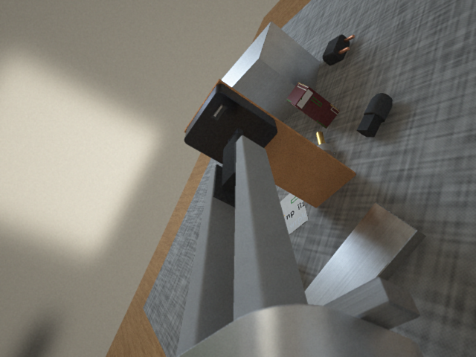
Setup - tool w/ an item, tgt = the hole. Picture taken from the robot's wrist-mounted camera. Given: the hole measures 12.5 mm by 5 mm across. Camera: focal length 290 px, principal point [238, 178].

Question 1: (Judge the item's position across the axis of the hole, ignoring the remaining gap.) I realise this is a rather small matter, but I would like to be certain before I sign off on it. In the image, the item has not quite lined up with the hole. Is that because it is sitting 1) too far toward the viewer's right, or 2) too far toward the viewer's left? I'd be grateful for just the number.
1
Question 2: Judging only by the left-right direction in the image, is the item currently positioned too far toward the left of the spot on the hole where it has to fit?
No
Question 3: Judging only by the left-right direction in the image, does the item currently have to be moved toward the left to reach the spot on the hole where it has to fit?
Yes
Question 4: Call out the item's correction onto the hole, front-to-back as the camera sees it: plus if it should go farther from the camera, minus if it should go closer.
-6.2 mm
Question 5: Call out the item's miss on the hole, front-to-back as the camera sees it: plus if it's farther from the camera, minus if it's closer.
+6.2 mm
